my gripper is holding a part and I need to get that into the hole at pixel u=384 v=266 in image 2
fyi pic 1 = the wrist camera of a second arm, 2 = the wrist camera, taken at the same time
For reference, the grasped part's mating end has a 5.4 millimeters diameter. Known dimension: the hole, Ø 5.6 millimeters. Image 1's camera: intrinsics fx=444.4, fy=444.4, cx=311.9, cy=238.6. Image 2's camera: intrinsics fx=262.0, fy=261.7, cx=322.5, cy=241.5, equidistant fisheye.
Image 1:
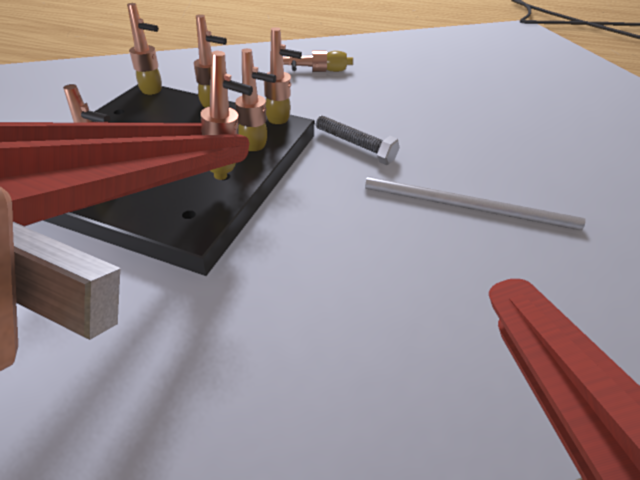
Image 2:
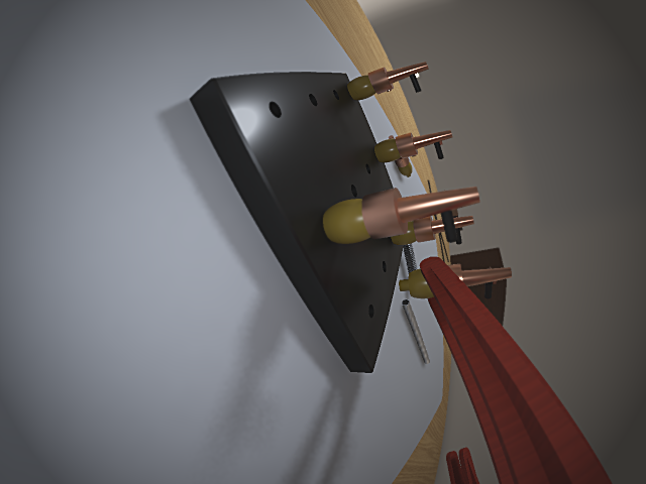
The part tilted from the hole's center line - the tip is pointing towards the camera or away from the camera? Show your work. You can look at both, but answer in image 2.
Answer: If it were straight, the part would be seen about 74° from end-on
It's seen about 80° from end-on
Its tail end leans 80 - 74 = 6° away from the camera, so its tip points towards the camera
Answer: towards

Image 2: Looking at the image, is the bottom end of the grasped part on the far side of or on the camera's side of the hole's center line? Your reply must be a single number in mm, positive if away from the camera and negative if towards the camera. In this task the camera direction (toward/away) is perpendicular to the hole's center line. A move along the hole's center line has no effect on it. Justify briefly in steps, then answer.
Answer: Image 2: tip at (399, 285), hole at (384, 266)
Image 1: tip at (220, 176), hole at (224, 176)
Let g be the gap along the axis, d the offset away from image 2's camera, and s the offset downward in image 2
s ≈ 9.8 mm
In image 2 it looks 6.0 mm out along the axis: 0.95 g + 0.32 d - 0.01 s = 6.0
In image 1 it looks -1.6 mm across the axis (right is positive): 0.96 d + 0.28 s = -1.6
Solving: g = 7.9 mm, d = -4.5 mm
Answer: -4.5

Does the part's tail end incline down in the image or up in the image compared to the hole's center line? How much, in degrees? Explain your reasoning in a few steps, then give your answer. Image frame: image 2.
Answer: Tip at (399, 285)
50 mm back along its center line: (508, 272)
If it were straight, that would be at (510, 270)
The difference has a component of 2.6 px down in the image
At about 2.36 px/mm, that's 2.6 / 2.36 = 1.1 mm
Its tail end leans asin(1.1 / 50) = 1° that way, so its tip points up in the image
Answer: down, 1 deg

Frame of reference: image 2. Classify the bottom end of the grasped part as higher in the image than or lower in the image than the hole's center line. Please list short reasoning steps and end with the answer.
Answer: Tip at (399, 285), hole at (384, 266)
Gap along the axis ≈ 8.0 mm
Pushed straight in, it lands at (383, 287)
Its miss has a component of 20.6 px down in the image
Scale that way ≈ 2.11 px/mm
Offset = 20.6 / 2.11 = 9.8 mm
Answer: lower
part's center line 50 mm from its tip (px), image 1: (218, 56)
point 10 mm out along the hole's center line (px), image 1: (221, 157)
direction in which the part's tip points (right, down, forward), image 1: [-0.12, 0.74, 0.67]
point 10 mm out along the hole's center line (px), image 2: (404, 263)
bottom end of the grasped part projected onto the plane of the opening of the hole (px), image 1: (222, 191)
